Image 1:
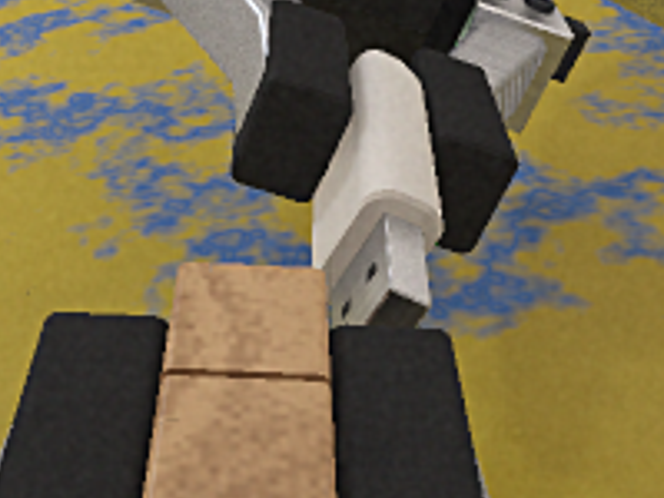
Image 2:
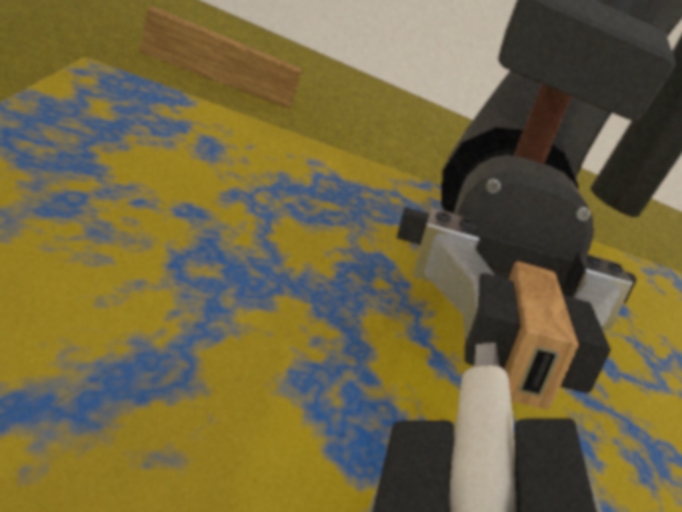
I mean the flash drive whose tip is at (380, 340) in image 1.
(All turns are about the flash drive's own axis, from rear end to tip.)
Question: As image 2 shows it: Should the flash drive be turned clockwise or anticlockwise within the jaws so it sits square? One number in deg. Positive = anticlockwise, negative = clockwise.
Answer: -6
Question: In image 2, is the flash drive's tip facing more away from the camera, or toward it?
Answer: away
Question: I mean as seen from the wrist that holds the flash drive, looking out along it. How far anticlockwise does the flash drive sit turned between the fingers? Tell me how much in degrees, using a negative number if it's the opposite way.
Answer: 6
